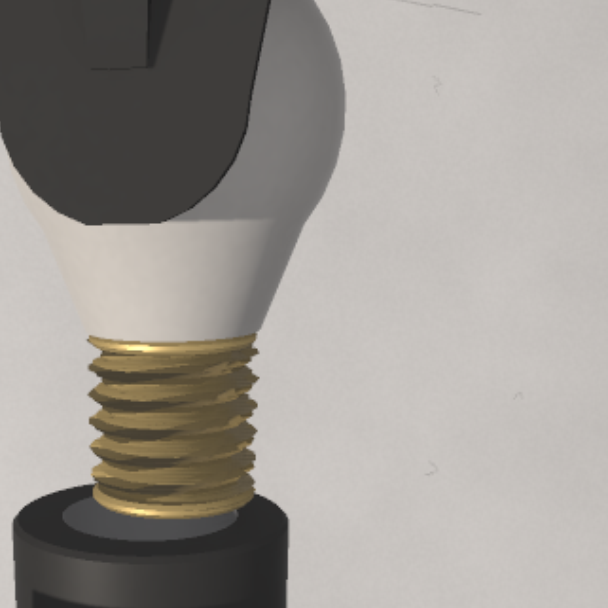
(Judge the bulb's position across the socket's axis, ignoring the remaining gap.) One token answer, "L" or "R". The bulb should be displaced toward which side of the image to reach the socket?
L
